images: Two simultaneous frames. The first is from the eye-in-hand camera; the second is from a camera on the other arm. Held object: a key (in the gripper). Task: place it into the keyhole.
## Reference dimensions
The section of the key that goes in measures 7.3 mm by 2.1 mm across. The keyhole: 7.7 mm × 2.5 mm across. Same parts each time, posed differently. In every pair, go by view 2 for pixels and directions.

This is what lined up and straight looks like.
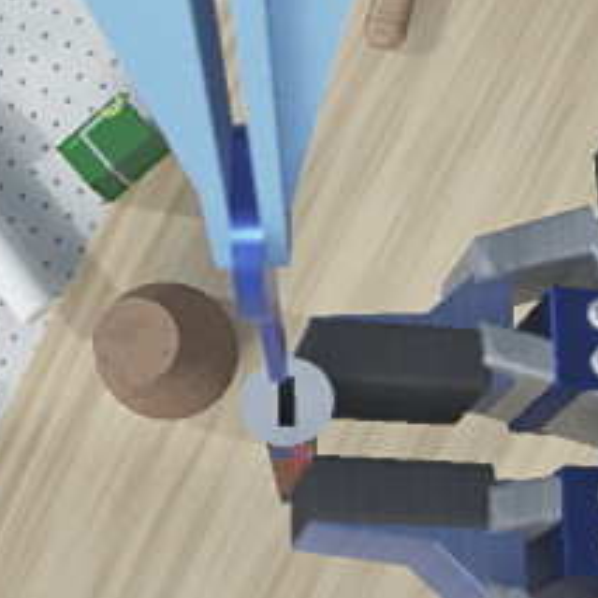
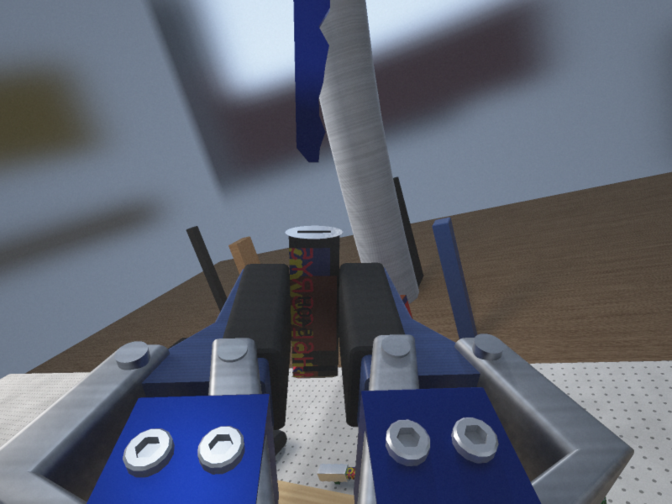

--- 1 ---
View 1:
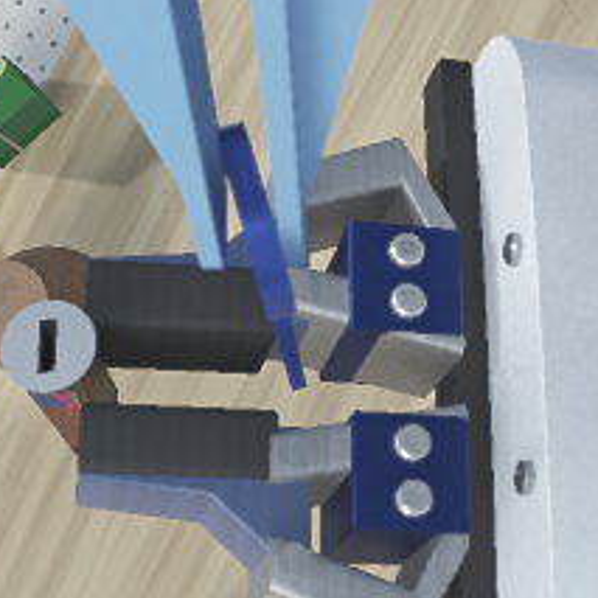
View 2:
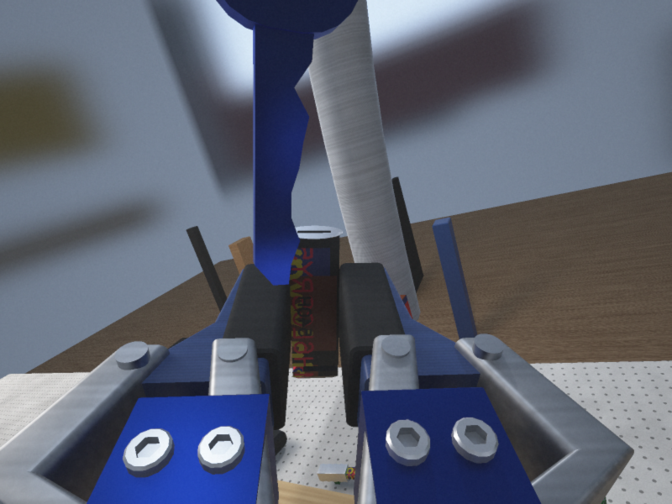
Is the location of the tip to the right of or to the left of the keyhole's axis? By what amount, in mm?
6.3 mm left
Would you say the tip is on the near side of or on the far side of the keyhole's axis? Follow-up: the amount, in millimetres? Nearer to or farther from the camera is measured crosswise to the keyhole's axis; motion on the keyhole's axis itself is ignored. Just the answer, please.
33.1 mm to the near side
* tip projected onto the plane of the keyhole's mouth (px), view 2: (279, 284)
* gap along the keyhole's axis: 0.2 mm

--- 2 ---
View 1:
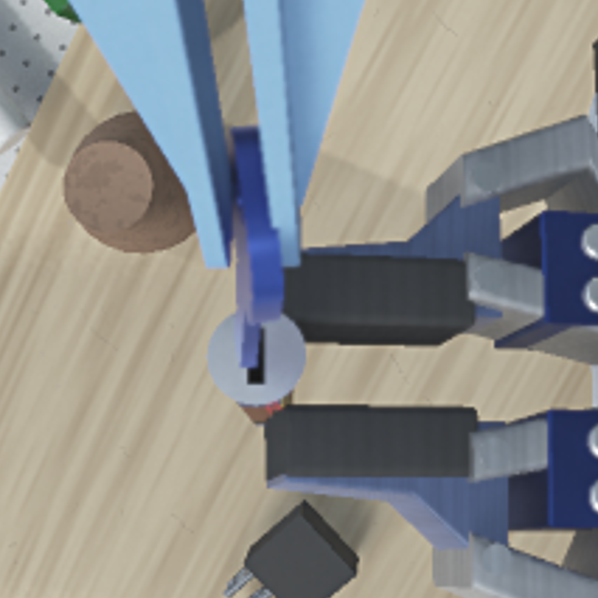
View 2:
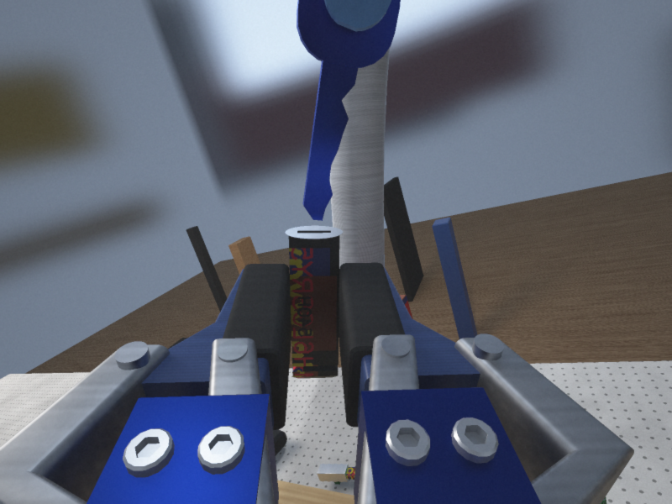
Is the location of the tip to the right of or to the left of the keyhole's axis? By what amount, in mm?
0.7 mm right
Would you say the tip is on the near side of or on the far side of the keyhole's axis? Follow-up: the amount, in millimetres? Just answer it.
1.4 mm to the far side
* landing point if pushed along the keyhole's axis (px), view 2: (317, 230)
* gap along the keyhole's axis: 2.8 mm
